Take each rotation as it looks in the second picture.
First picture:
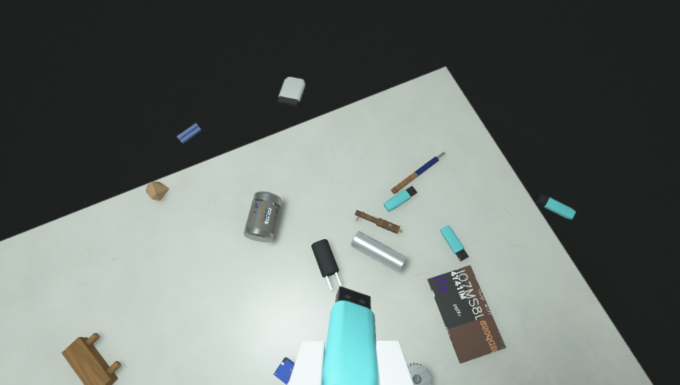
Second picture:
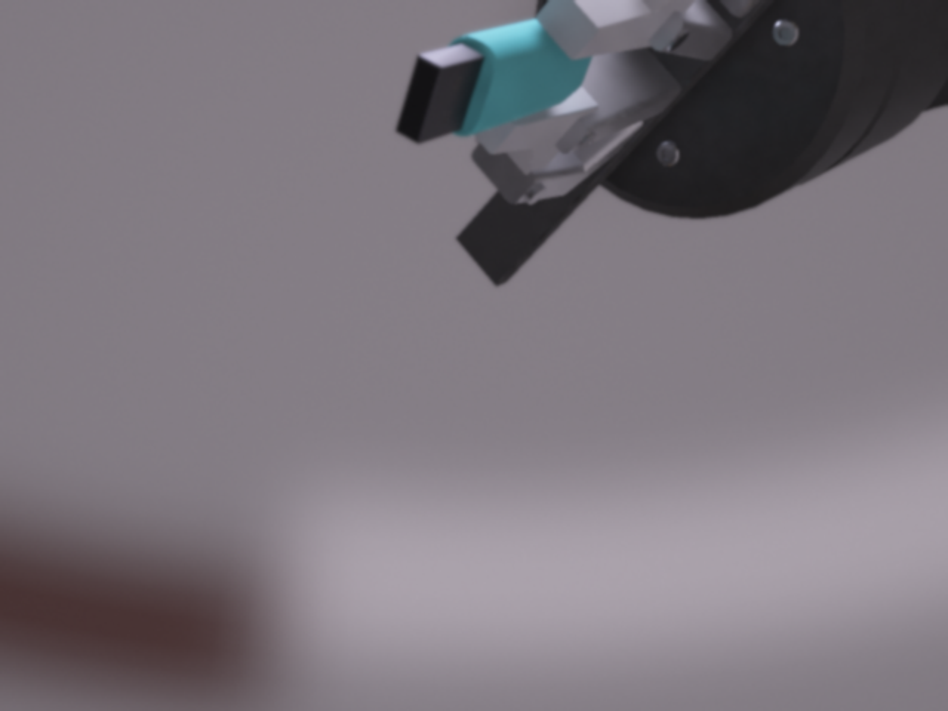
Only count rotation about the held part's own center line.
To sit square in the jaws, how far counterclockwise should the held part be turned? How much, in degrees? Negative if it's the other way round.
-20
